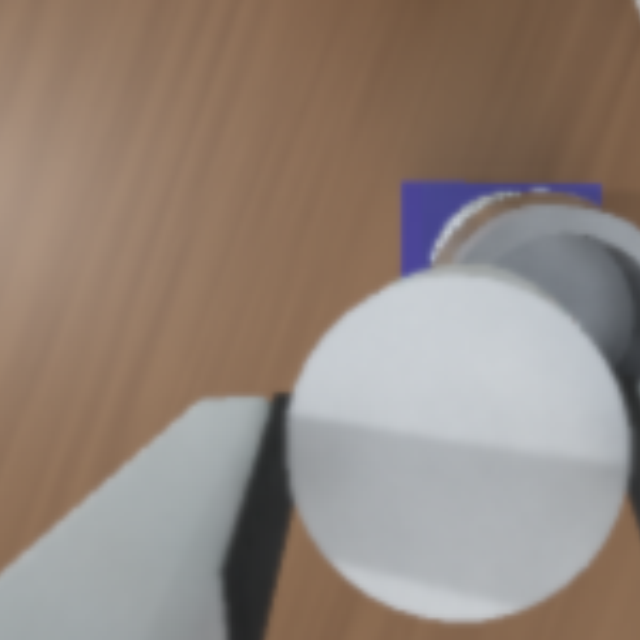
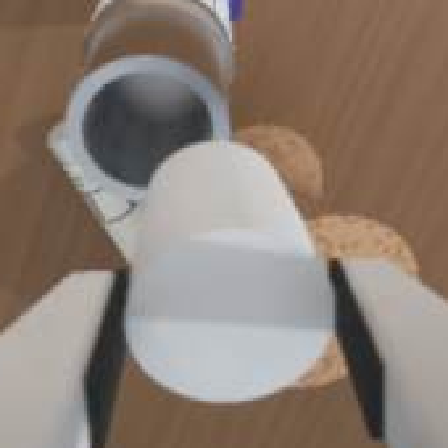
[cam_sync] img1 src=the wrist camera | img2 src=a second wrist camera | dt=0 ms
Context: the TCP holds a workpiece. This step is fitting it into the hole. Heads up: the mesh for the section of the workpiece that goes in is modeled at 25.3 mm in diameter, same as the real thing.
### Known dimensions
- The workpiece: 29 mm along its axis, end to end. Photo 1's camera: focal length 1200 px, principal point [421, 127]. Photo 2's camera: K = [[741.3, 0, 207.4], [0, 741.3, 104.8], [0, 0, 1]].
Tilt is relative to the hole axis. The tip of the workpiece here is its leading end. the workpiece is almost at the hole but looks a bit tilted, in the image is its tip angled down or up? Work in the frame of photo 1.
its tip is angled up.
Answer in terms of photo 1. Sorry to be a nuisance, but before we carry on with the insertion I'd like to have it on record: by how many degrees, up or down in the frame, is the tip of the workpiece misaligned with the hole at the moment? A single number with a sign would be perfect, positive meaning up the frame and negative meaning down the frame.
+3°
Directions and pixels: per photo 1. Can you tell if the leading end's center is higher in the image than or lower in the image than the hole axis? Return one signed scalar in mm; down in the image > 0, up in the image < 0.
+0.6
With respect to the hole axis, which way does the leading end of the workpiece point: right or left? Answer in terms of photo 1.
Right
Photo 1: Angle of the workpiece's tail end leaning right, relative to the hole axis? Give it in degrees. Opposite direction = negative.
-3
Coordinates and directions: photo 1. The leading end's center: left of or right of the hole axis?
Left
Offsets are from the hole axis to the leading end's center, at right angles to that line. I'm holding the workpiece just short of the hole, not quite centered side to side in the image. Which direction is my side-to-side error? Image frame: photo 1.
Leftward.
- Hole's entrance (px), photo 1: [567, 337]
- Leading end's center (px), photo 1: [469, 373]
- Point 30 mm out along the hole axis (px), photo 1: [597, 372]
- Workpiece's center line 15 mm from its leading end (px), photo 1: [463, 406]
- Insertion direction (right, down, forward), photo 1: [0.02, 0.06, 1.00]
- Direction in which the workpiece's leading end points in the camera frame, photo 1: [0.07, 0.01, 1.00]
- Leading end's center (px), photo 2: [214, 203]
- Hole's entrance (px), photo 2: [147, 132]
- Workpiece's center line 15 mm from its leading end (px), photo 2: [222, 255]
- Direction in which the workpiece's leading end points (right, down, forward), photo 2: [-0.06, -0.38, 0.92]
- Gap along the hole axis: 26.6 mm
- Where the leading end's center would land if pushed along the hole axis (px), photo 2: [212, 129]
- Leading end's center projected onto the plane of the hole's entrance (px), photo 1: [464, 342]
